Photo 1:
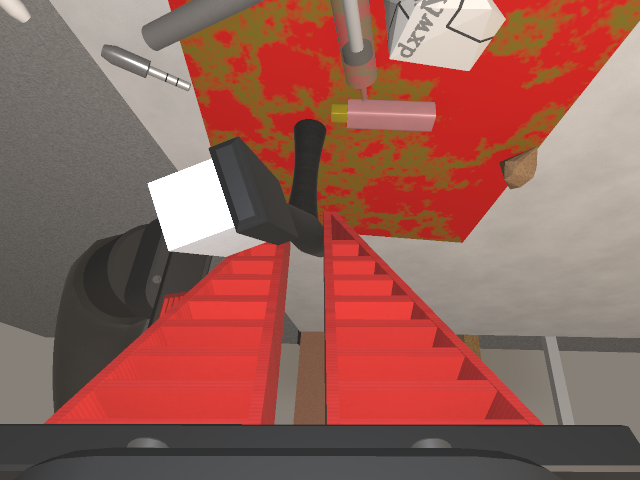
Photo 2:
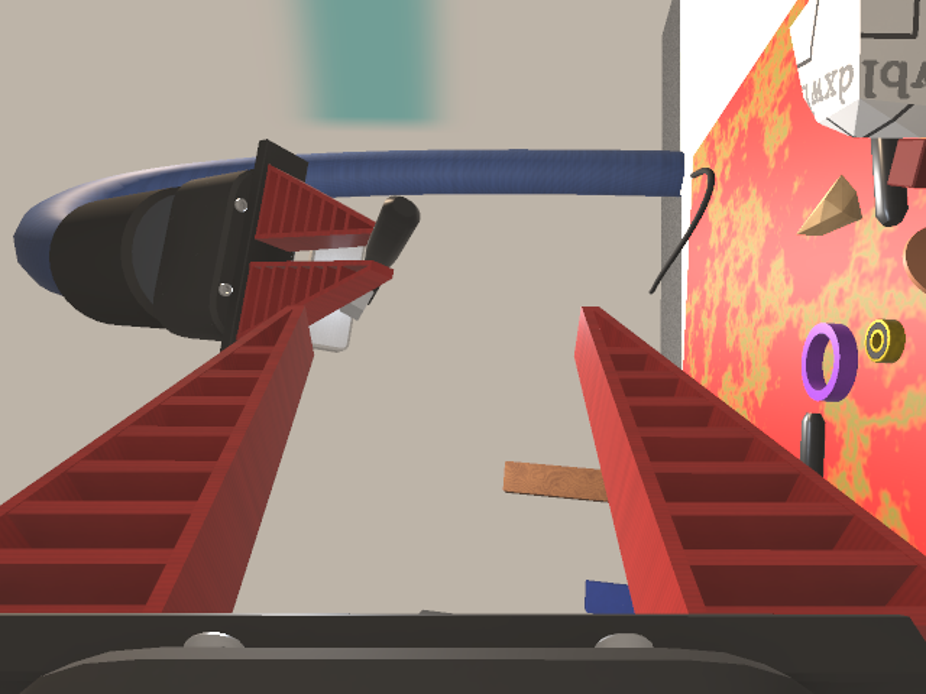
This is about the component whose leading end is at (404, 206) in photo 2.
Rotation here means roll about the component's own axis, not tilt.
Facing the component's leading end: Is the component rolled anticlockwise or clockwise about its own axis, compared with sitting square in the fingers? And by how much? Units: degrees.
Clockwise, 20°
